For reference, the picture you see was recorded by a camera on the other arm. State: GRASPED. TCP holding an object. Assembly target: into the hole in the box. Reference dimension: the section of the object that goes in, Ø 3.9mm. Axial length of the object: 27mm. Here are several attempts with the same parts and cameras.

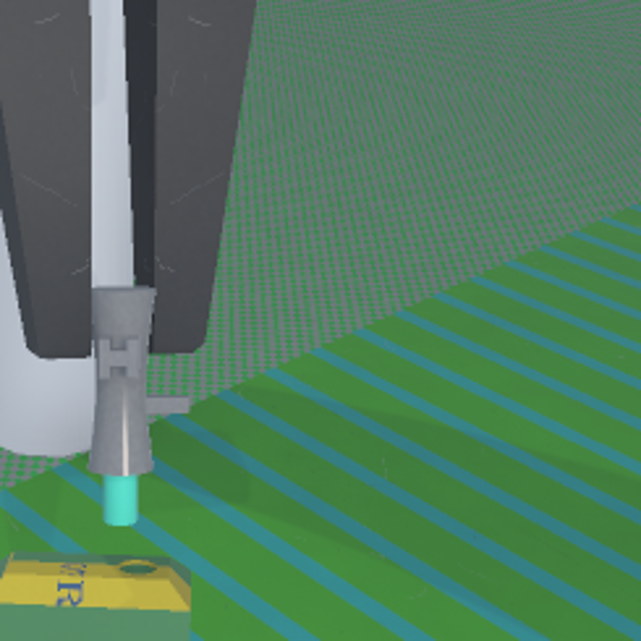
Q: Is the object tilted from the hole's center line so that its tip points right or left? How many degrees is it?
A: 1° right
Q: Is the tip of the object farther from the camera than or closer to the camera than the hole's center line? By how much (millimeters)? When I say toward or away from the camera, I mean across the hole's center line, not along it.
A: 7.3 mm farther
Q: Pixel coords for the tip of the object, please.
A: (120,521)

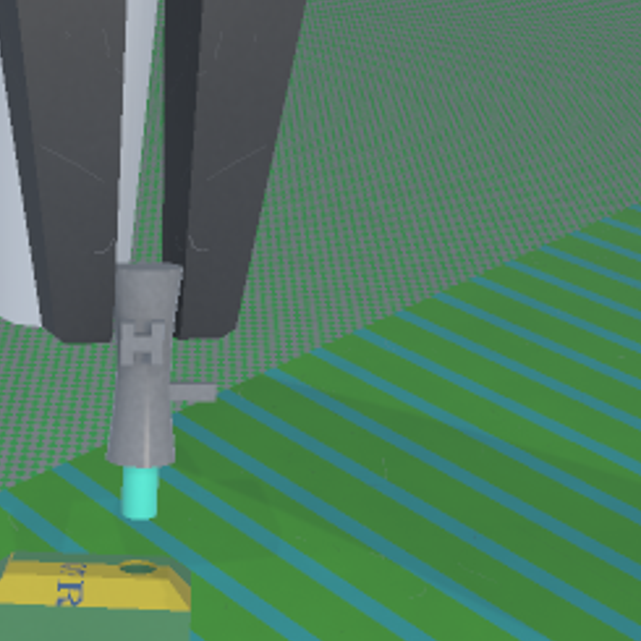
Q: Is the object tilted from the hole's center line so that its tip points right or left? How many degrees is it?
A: 0°
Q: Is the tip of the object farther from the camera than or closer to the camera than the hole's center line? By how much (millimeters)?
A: 0.0 mm
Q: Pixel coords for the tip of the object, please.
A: (139,514)

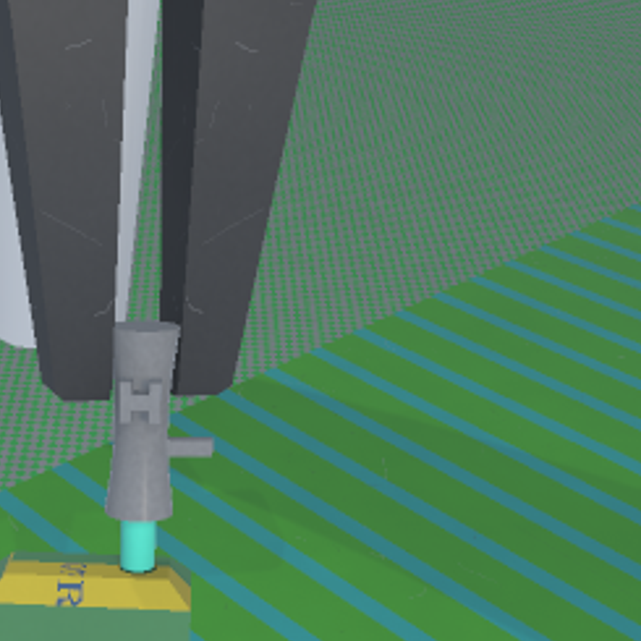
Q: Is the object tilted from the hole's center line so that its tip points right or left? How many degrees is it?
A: 0°
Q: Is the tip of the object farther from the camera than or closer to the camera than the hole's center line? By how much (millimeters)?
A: 0.0 mm
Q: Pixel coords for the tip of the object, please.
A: (137,565)
